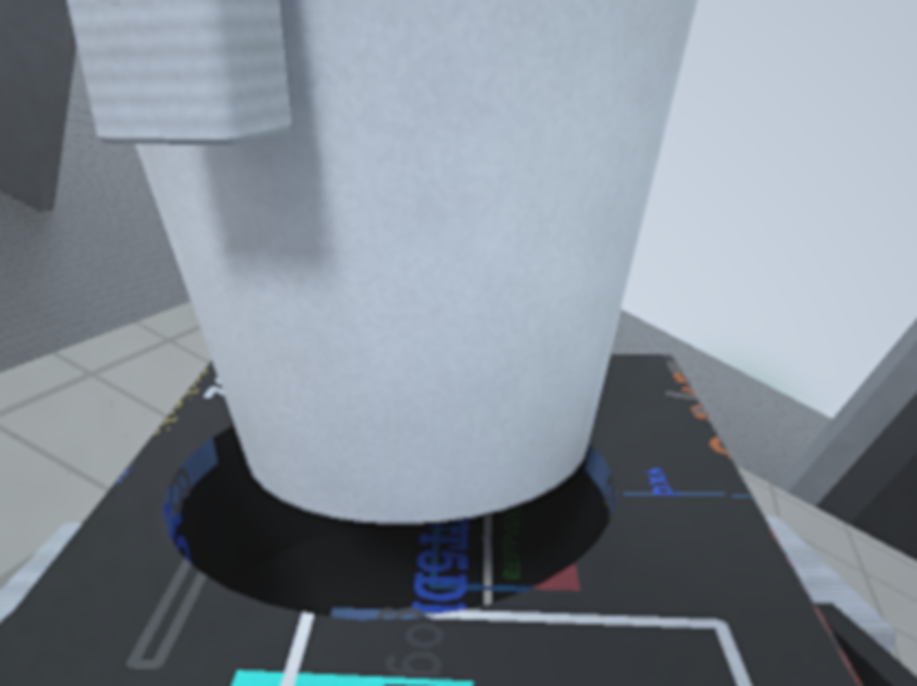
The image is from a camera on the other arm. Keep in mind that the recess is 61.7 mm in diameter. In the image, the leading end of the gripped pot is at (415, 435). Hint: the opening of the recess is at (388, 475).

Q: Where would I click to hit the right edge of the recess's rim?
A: (608, 467)
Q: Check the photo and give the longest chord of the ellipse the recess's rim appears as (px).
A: 452
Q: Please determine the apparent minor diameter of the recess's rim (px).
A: 231
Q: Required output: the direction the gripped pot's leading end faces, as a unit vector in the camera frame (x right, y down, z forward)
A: [0.06, 0.85, 0.52]
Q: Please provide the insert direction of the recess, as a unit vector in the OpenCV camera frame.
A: [0.04, 0.84, 0.55]
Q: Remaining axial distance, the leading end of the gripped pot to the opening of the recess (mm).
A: 1.9 mm
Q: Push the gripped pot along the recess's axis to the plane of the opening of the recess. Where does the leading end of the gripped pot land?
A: (415, 446)
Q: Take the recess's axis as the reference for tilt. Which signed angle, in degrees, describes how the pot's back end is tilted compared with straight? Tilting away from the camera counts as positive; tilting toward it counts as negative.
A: +2°
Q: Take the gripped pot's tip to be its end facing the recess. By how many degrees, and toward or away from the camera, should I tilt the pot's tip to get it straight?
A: 2 degrees, away from the camera.
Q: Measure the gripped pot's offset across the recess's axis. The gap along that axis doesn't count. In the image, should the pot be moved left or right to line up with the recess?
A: Left
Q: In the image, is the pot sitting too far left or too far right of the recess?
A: Right
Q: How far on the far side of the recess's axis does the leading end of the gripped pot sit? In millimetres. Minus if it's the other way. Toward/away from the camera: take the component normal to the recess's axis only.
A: +8.4
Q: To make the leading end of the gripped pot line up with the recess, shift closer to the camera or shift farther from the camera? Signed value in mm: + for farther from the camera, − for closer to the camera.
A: -8.4
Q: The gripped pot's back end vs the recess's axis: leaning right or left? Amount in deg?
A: 2 deg left
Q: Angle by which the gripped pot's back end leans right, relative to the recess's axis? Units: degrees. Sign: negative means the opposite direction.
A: -2
